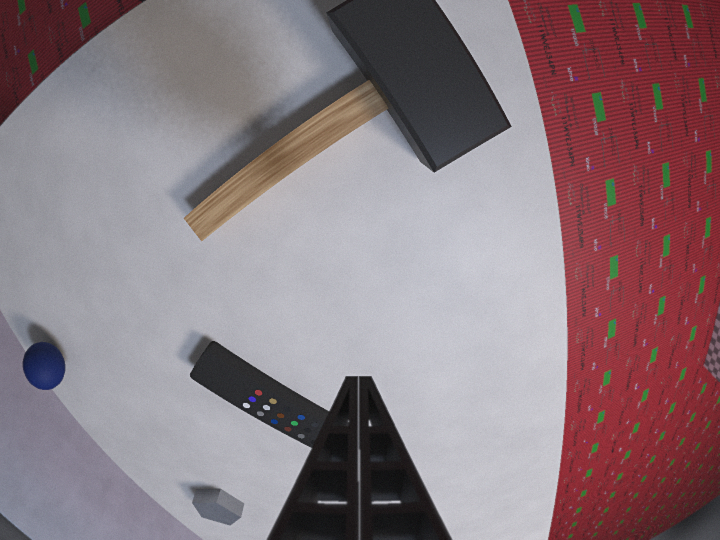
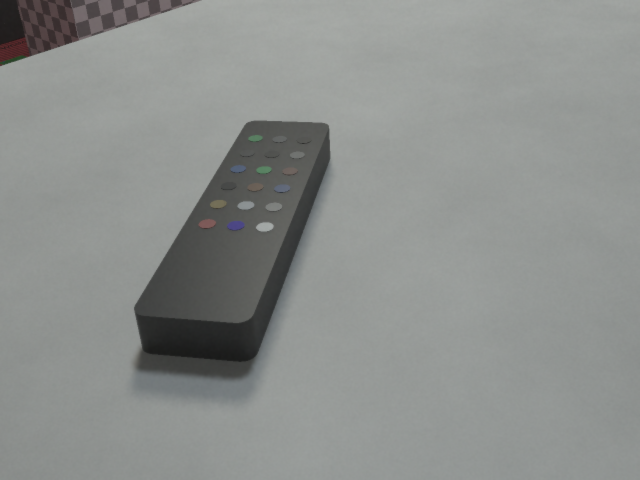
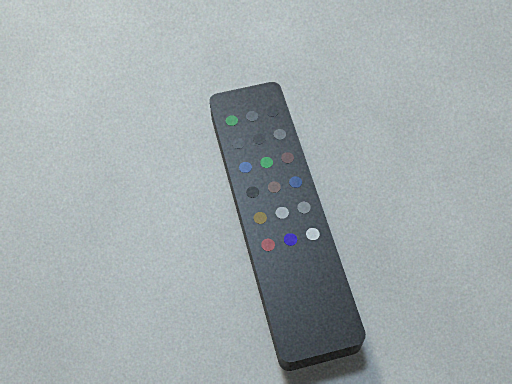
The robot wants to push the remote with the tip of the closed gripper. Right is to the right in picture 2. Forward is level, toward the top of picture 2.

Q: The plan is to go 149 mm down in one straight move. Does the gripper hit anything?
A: No.
